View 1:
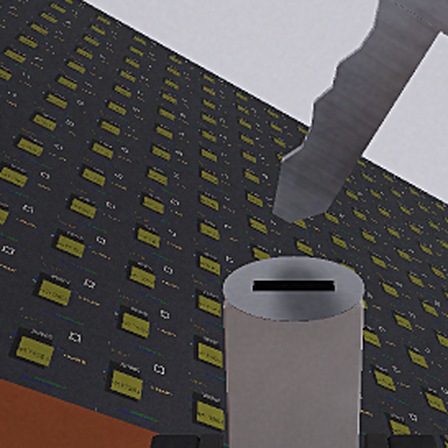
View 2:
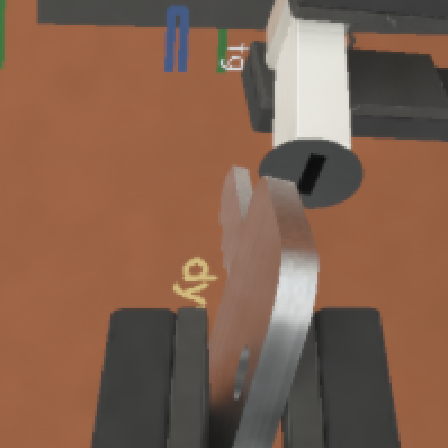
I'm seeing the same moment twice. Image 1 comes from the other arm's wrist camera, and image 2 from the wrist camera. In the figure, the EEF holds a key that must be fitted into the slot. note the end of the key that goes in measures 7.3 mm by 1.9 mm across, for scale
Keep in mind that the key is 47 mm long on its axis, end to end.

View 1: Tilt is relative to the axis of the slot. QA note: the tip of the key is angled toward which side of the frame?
Left
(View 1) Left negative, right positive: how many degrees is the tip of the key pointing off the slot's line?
-30.2°
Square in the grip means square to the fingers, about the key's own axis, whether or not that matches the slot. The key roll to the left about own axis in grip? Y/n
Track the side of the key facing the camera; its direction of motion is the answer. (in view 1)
Yes
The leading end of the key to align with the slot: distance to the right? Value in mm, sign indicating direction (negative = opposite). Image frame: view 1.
1.2
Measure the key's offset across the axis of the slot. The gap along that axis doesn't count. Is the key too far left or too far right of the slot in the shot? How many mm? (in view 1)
Left, 1.2 mm
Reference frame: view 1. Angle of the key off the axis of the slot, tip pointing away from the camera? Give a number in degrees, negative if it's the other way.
-0.5
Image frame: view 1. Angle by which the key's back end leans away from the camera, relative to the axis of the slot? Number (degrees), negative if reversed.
0.5
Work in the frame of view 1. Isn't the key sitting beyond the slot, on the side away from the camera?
Yes
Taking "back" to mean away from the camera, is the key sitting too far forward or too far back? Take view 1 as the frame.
too far back
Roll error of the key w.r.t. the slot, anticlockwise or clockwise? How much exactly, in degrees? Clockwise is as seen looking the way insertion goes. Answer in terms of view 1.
2.5° clockwise
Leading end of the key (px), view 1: (281, 215)
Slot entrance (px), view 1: (293, 286)
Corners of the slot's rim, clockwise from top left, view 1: (253, 281), (333, 281), (335, 291), (252, 291)
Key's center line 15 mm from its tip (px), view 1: (356, 93)
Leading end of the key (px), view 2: (231, 186)
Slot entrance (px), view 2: (310, 174)
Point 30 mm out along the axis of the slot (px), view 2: (313, 401)
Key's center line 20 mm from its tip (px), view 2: (241, 255)
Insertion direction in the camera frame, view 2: [0.04, -0.61, 0.79]
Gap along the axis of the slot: 3.4 mm
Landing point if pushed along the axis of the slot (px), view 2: (232, 166)
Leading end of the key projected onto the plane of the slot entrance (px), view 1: (281, 244)
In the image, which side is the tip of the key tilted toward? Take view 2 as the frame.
Left
